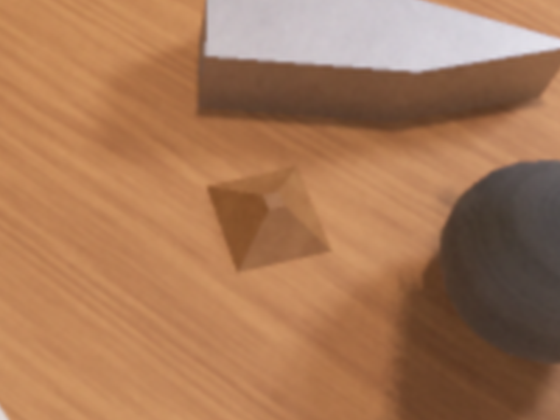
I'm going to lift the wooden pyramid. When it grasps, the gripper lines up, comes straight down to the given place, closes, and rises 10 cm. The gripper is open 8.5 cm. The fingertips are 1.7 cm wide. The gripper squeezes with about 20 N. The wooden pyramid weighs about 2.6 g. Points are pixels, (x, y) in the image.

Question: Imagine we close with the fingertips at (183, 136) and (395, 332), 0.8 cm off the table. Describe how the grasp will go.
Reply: It slips out of the fingers as they lift.
